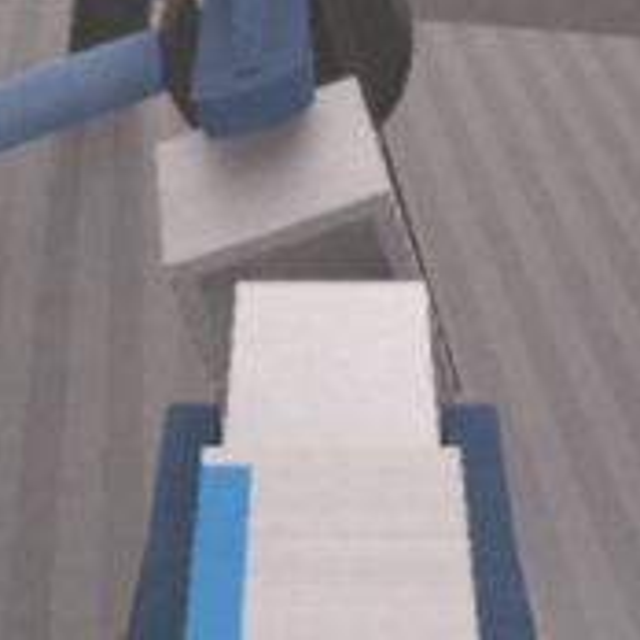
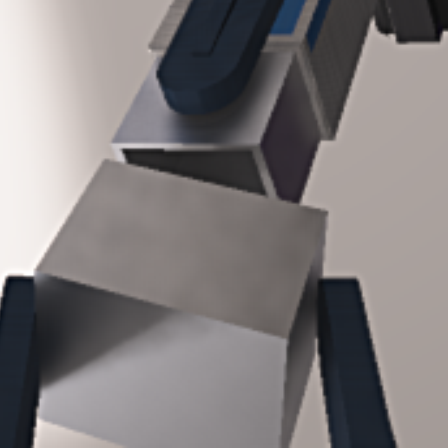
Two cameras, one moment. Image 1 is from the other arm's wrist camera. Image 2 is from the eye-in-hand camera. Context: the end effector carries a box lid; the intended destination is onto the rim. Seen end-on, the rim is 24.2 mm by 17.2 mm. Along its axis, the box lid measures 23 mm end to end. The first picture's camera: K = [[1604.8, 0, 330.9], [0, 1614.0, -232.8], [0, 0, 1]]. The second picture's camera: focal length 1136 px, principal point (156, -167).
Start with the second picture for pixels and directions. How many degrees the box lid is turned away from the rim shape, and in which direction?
16.4° clockwise
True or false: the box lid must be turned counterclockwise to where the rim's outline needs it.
True
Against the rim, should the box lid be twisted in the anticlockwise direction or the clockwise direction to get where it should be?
anticlockwise
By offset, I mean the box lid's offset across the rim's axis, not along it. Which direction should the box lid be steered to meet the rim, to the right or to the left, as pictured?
It should be steered to the left.
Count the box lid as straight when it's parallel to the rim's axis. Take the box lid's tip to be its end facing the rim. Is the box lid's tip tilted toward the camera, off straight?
No.
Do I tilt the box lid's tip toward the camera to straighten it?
Yes.
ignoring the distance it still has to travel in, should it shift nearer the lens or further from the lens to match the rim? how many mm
further from the lens, 4.5 mm
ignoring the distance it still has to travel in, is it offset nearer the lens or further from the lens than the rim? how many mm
nearer the lens, 4.5 mm
